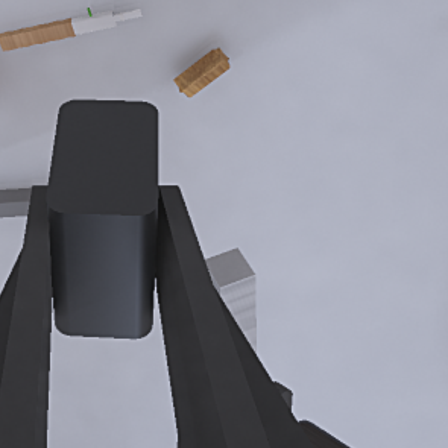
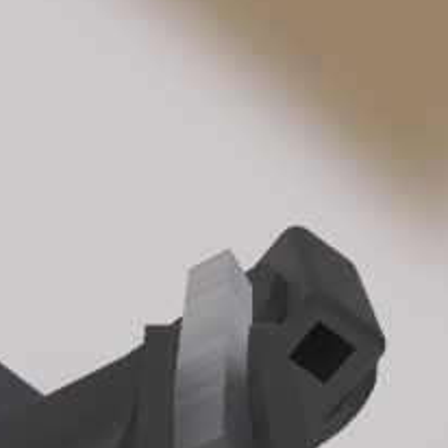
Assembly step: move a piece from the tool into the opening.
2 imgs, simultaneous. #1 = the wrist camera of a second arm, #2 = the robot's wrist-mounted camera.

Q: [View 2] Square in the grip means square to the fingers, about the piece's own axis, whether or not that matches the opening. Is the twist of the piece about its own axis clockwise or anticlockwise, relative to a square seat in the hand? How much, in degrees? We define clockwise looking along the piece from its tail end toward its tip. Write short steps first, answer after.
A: Across its tip, its midline runs from (200, 288) to (240, 267)
Square in the fingers, that would run from (197, 277) to (243, 278)
So it's rolled about 29° anticlockwise
=> 29° anticlockwise
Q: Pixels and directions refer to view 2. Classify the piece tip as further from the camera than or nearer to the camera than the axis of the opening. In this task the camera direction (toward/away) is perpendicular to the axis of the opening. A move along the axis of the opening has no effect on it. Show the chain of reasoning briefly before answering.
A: View 2: tip at (220, 277), opening at (321, 352)
View 1: tip at (229, 267), opening at (111, 258)
Let g be the gap along the axis, d the offset away from view 2's camera, and s the offset to the right in view 2
s ≈ -13.1 mm
In view 2 it looks -15.4 mm out along the axis: 0.47 g + 0.88 d + 0.06 s = -15.4
In view 1 it looks 22.1 mm across the axis (right is positive): -0.81 d - 0.59 s = 22.1
Solving: g = 2.1 mm, d = -17.7 mm
=> nearer
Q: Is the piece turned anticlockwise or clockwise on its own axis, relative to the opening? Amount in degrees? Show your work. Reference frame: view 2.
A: Across its tip, its midline runs from (200, 288) to (240, 267)
Matched to the opening, that would run from (206, 295) to (234, 260)
So it's rolled about 23° clockwise
=> 23° clockwise
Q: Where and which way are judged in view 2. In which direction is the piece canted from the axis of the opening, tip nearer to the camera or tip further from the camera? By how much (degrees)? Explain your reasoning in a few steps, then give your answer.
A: If it were straight, the piece would be seen about 24° from end-on
It's seen about 20° from end-on
Its tail end leans 24 - 20 = 4° nearer to the camera, so its tip points further from the camera
=> 4° further
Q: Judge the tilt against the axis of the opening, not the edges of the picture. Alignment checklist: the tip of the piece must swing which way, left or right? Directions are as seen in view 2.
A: left
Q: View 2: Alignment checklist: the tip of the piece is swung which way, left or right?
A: right
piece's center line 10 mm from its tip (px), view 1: (230, 301)
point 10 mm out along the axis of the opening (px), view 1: (111, 292)
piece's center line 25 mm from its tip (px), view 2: (217, 338)
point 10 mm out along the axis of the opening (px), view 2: (330, 381)
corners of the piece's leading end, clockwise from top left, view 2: (189, 268), (229, 247), (251, 286), (211, 307)
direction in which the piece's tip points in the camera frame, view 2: [0.05, -0.26, 0.96]
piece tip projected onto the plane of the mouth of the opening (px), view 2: (219, 271)
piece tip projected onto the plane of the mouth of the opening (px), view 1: (230, 258)
